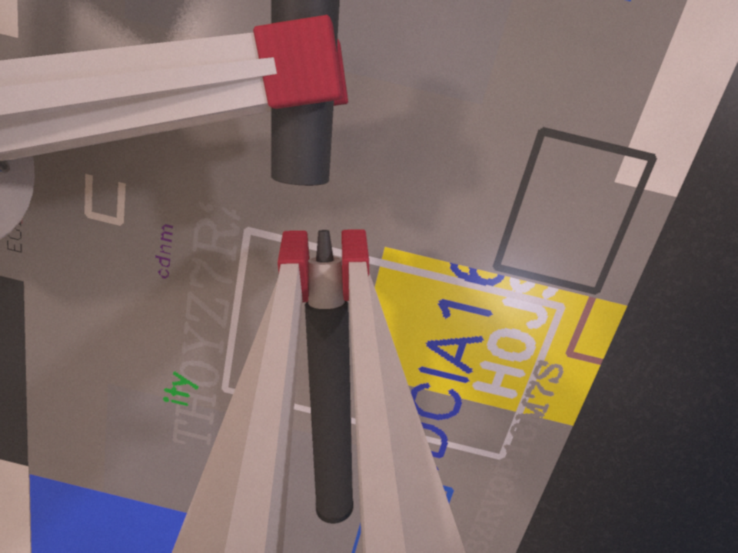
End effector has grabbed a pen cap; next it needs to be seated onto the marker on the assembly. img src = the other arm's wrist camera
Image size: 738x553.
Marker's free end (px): (323, 230)
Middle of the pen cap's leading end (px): (300, 179)
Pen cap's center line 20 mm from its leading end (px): (302, 103)
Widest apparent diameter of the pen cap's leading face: 58 px
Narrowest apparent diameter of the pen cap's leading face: 12 px
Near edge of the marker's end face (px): (323, 231)
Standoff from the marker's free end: 16 mm
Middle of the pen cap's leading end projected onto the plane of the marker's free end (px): (303, 233)
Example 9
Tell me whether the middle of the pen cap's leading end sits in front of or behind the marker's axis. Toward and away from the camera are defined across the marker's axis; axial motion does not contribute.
In front
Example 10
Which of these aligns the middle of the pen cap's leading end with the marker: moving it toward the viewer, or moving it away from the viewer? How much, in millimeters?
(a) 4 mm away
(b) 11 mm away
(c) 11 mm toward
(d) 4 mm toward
a
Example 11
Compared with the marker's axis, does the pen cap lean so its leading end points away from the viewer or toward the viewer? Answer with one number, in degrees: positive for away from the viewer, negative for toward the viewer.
7
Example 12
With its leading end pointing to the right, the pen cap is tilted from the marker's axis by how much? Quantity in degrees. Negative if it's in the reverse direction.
-5
